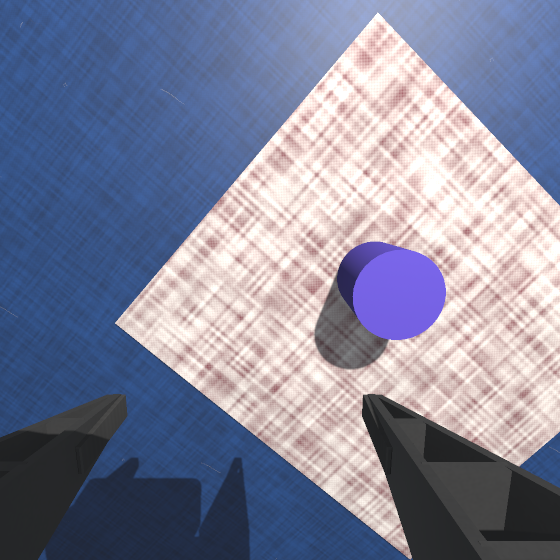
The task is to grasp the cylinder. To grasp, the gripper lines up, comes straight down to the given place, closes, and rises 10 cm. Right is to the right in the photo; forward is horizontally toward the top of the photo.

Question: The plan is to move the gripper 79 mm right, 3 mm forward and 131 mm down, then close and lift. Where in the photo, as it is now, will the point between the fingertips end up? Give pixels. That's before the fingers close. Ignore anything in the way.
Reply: (388, 290)

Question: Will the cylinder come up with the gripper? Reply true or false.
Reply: true
